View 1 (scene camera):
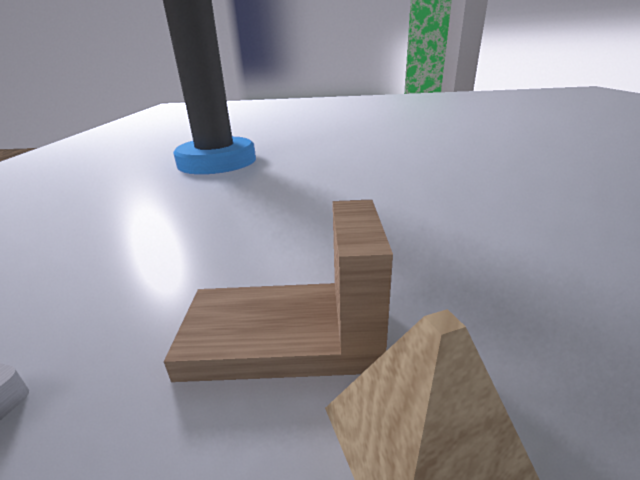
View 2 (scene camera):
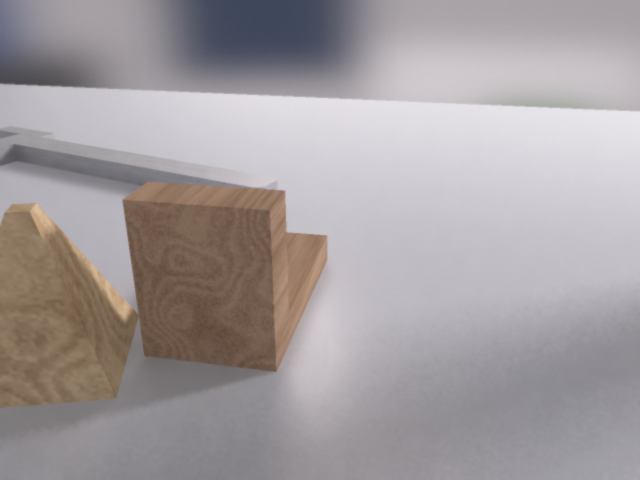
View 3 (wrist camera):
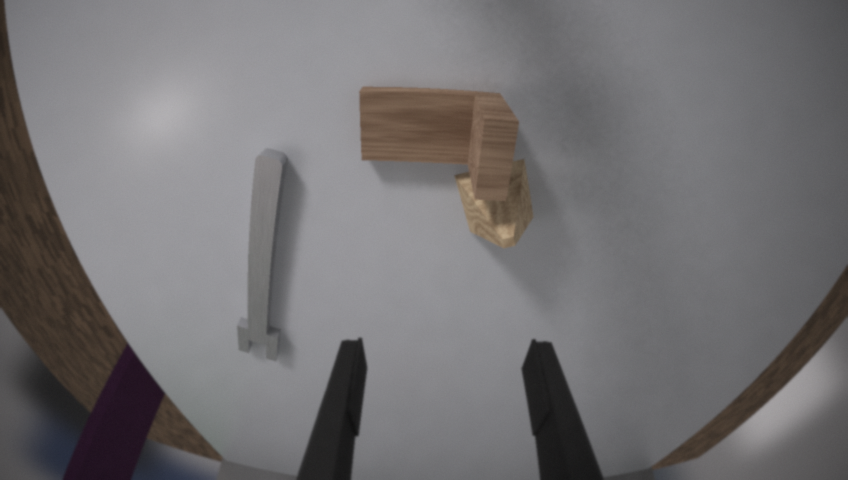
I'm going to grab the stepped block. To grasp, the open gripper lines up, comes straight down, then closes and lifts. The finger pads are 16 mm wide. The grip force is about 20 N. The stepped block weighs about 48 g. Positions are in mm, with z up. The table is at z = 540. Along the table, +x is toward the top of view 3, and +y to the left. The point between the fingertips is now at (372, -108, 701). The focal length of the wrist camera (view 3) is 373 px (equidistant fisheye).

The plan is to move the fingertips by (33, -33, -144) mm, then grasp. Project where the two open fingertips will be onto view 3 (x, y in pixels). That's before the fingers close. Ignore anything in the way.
(454, 104) and (537, 109)

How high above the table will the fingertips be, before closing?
17 mm

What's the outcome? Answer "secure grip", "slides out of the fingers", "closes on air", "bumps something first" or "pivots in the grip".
secure grip

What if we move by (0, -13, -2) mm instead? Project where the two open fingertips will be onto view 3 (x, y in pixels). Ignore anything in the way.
(406, 348) and (562, 346)

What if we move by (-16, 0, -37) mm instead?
(380, 301) and (502, 303)

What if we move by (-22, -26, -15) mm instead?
(444, 355) and (570, 351)

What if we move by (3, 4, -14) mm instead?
(357, 314) and (509, 316)

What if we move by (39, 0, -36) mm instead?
(368, 181) and (525, 185)

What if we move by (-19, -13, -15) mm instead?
(410, 352) and (541, 351)

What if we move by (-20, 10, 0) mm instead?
(342, 383) and (485, 387)

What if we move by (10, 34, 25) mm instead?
(227, 395) and (413, 414)
